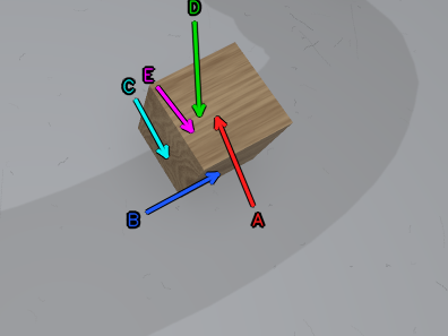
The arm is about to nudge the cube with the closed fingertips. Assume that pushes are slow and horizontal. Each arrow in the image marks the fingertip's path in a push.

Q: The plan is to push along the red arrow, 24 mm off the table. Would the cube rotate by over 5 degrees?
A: Yes
